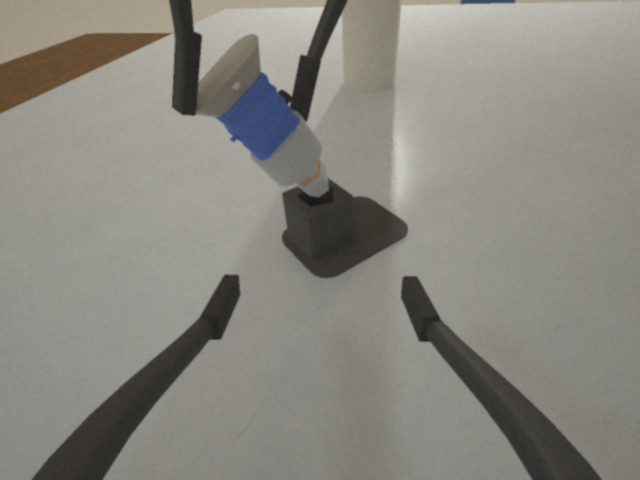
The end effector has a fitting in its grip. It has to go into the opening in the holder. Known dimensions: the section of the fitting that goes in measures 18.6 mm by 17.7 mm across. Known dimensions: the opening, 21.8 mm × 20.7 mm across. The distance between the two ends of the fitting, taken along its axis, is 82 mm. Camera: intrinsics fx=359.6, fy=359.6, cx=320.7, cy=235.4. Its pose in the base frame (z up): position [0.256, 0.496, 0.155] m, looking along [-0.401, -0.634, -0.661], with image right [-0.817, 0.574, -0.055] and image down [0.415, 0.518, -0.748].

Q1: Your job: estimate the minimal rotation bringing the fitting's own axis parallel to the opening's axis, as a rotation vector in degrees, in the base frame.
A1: [-1, -31, 0]
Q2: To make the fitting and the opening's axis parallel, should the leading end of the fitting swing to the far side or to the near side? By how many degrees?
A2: 17 degrees to the near side
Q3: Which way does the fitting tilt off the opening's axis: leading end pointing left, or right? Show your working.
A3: Leading end at (320, 188)
50 mm back along its center line: (268, 128)
If it were straight, that would be at (314, 98)
The difference has a component of 47.6 px left
At about 2.18 px/mm, that's 47.6 / 2.18 = 21.8 mm
Its top leans asin(21.8 / 50) = 26° that way, so its leading end points right
=> right
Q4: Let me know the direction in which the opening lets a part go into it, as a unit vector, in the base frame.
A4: [0.00, 0.00, -1.00]
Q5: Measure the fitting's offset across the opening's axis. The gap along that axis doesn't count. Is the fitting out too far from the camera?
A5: No
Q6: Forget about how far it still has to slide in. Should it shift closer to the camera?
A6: No
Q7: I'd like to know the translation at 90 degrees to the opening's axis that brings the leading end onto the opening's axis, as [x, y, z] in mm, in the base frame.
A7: [0.0, -4.5, 0.0]
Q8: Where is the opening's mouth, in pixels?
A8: (317, 194)
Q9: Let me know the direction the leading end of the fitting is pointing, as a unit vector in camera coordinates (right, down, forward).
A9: [0.47, 0.44, 0.77]
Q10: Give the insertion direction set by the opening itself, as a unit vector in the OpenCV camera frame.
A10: [0.06, 0.75, 0.66]
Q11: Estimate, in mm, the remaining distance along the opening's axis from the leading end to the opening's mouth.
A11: 6.8 mm
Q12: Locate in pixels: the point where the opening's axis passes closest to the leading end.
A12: (316, 184)
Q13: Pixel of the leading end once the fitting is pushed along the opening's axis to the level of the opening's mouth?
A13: (321, 198)
